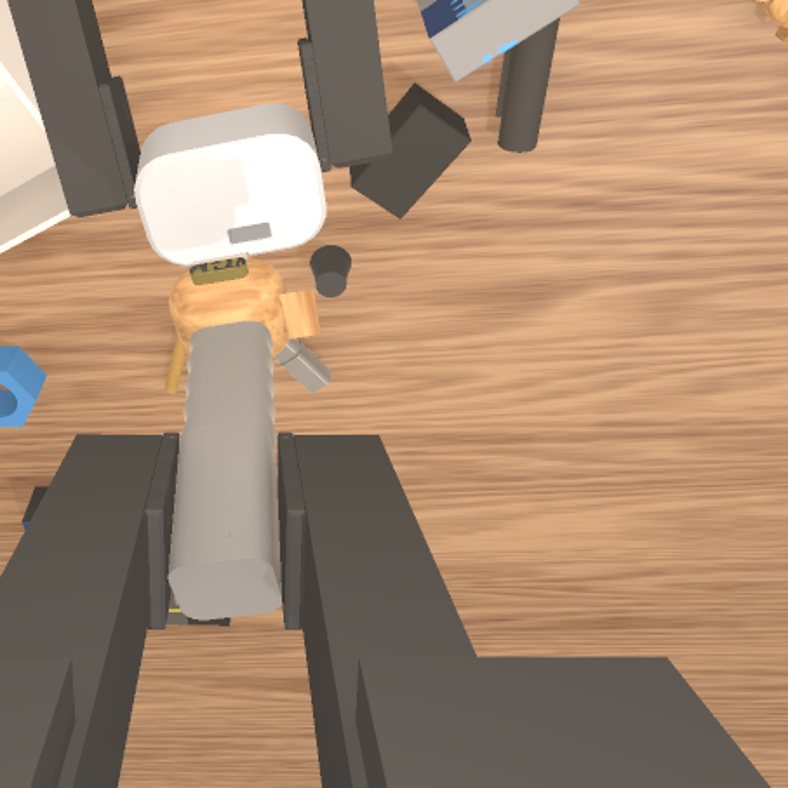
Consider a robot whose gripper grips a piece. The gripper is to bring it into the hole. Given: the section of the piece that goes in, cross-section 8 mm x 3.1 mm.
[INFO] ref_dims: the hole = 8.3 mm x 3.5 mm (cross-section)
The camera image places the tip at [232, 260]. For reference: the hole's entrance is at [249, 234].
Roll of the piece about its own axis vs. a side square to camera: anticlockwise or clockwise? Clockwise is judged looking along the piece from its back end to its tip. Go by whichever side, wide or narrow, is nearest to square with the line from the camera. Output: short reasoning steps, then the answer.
Across its tip, its midline runs from [216, 263] to [248, 257]
Square to the camera, that would run from [216, 259] to [249, 260]
So it's rolled about 13° anticlockwise
Answer: anticlockwise

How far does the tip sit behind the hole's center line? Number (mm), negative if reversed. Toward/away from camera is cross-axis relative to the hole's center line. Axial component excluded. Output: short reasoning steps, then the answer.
Tip at [232, 260], hole at [249, 234]
Gap along the axis ≈ 6.5 mm
Pushed straight in, it lands at [232, 243]
Its miss has a component of 8.2 px away from the viewer
Scale that way ≈ 4.36 px/mm
Offset = 8.2 / 4.36 = 1.9 mm
Answer: +1.9

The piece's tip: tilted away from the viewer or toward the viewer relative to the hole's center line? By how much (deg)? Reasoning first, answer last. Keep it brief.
Tip at [232, 260]
50 mm back along its center line: [228, 451]
If it were straight, that would be at [238, 445]
The difference has a component of 5.8 px away from the viewer
At about 4.91 px/mm, that's 5.8 / 4.91 = 1.2 mm
Its back end leans asin(1.2 / 50) = 1° that way, so its tip points toward the viewer
Answer: 1° toward

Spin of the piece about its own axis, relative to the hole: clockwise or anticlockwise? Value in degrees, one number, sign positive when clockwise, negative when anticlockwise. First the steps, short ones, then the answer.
Across its tip, its midline runs from [216, 263] to [248, 257]
Matched to the hole, that would run from [216, 263] to [248, 257]
So it's rolled about 0°
Answer: 0

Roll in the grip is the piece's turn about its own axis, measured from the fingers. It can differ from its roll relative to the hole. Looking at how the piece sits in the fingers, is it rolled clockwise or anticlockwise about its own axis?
anticlockwise

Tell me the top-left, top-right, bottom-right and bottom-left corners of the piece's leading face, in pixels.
[215, 257], [247, 252], [250, 262], [218, 268]

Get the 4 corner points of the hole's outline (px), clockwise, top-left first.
[227, 230], [268, 222], [271, 237], [230, 245]

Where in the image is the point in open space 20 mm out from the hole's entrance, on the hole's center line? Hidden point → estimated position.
[253, 290]

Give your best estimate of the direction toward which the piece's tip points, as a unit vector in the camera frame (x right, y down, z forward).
[-0.01, -0.63, 0.78]

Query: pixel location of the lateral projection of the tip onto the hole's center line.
[250, 251]
